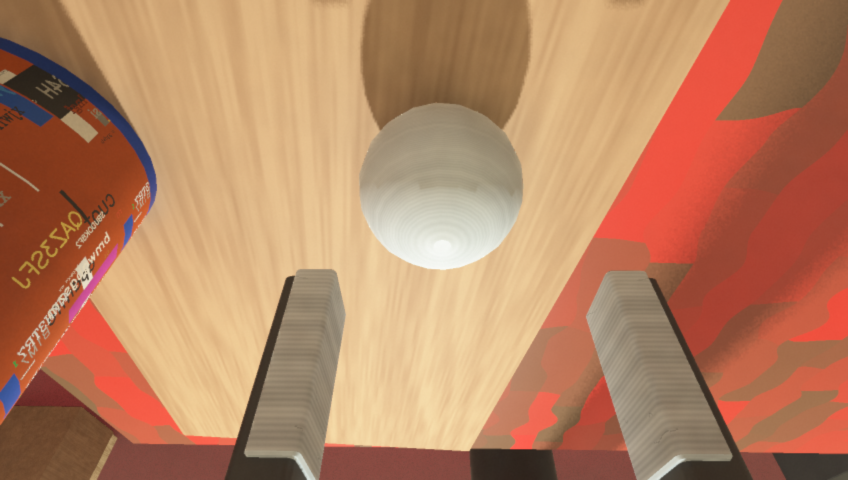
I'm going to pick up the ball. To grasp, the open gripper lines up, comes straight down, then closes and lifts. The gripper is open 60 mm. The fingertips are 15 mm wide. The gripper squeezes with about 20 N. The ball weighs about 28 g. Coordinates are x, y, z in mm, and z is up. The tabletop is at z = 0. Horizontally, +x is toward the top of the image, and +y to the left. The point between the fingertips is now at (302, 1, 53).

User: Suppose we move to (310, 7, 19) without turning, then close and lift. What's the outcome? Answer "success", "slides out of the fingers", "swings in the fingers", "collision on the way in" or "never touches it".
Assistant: success

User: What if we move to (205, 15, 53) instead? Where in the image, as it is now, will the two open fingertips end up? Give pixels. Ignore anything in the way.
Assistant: (341, 444) and (491, 445)

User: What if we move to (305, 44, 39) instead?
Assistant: (182, 241) and (415, 243)
